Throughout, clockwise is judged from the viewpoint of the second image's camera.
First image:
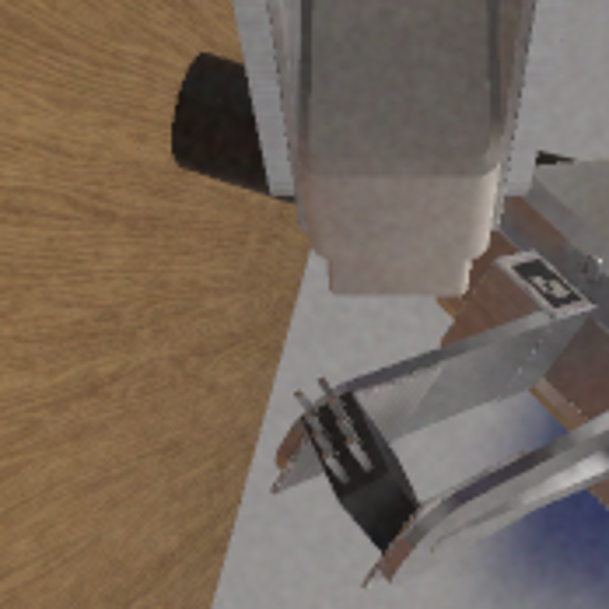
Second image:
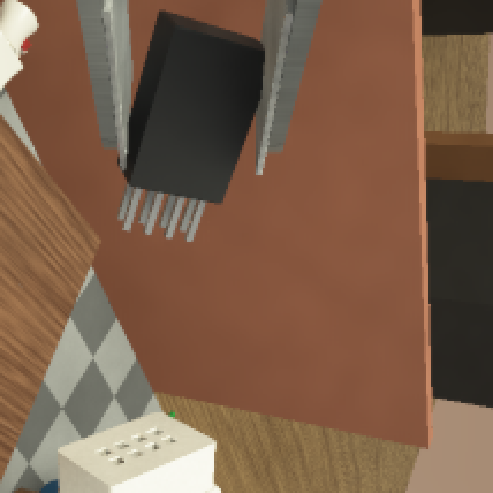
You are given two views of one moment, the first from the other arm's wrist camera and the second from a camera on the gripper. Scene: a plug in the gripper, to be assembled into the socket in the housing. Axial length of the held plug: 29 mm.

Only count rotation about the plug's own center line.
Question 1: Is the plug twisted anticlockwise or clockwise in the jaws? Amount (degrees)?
18° anticlockwise
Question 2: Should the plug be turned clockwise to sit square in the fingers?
Yes
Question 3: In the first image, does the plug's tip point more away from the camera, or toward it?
Toward
